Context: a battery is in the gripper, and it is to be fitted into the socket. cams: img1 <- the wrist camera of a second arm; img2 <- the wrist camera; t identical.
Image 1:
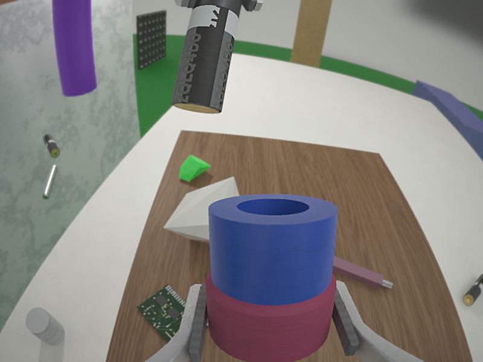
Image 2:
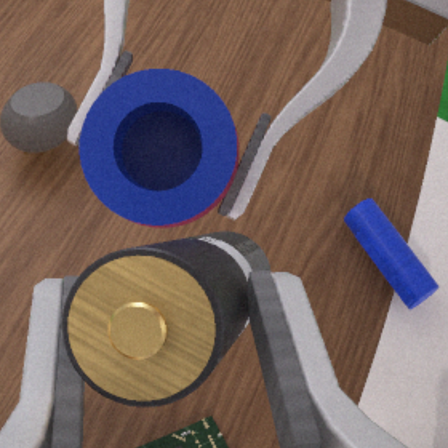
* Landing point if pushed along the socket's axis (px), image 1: (198,194)
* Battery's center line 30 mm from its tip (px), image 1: (215,15)

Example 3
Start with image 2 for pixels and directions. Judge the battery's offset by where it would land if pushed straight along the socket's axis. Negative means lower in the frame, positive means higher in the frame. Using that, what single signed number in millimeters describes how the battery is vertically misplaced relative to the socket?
-21.8 mm

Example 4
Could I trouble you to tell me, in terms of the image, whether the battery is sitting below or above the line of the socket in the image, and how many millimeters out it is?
Below, 21.8 mm
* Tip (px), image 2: (224,277)
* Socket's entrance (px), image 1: (273,205)
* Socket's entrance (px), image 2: (157,146)
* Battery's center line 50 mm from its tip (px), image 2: (139,329)
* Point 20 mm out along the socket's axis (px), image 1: (273,117)
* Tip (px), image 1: (196,109)

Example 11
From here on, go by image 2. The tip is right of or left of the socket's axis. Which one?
Right
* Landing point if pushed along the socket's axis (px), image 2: (219,261)

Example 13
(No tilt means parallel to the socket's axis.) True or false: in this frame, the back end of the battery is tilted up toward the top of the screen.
True

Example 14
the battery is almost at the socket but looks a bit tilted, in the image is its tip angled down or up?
its tip is angled down.
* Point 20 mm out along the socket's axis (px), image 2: (150,139)
